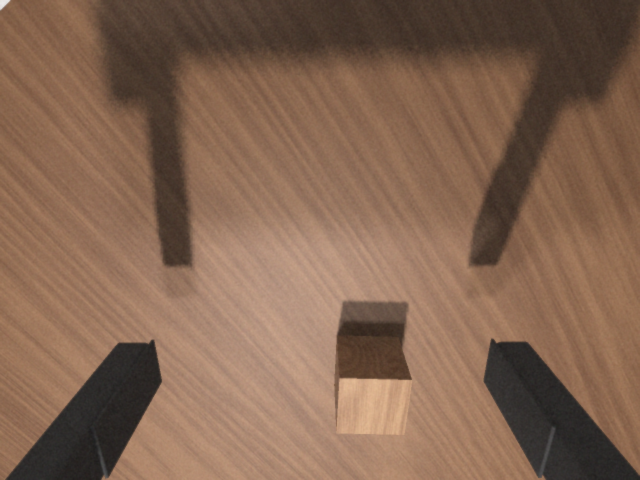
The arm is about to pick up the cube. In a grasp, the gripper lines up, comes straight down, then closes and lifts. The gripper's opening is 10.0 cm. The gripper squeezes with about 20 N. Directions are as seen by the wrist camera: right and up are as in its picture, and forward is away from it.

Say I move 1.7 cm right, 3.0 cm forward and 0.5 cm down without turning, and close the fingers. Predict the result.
It's held firmly, and lifts cleanly.

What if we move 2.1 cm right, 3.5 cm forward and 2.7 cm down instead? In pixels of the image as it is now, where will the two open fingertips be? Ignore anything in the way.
(247, 401) and (499, 400)

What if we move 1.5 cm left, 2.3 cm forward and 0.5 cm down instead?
(143, 355) and (418, 354)
